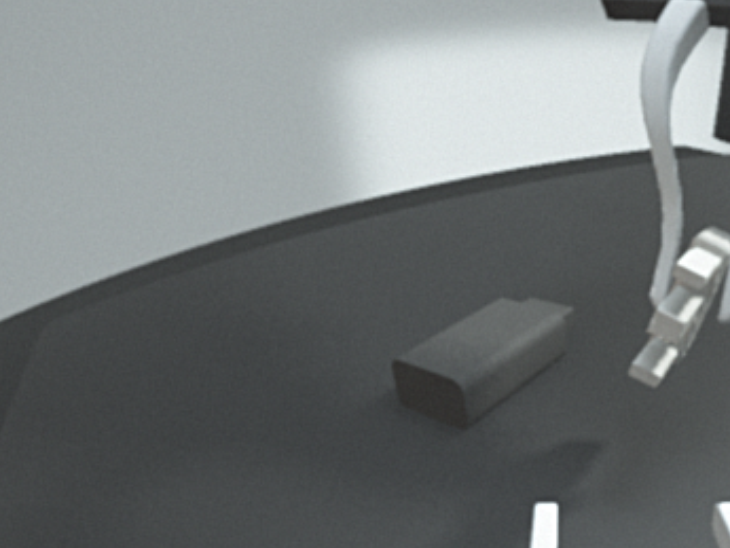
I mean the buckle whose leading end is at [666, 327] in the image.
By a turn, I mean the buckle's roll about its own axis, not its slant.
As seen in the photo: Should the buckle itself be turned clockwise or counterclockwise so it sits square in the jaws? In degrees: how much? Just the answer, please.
15 degrees counterclockwise
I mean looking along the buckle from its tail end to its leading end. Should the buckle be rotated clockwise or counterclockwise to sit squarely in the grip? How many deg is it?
15 degrees clockwise
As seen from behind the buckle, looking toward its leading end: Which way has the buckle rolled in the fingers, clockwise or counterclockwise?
counterclockwise
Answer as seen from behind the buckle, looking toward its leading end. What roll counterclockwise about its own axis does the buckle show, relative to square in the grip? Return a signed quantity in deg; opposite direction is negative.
15
